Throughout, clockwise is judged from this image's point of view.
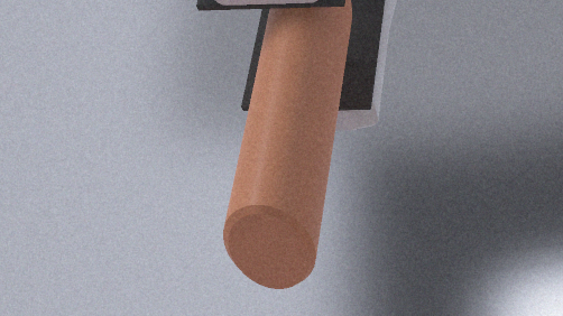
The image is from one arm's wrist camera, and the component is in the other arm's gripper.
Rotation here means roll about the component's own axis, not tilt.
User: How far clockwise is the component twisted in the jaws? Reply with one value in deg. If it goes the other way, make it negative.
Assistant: 9

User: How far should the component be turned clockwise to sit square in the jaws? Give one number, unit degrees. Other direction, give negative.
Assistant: -9
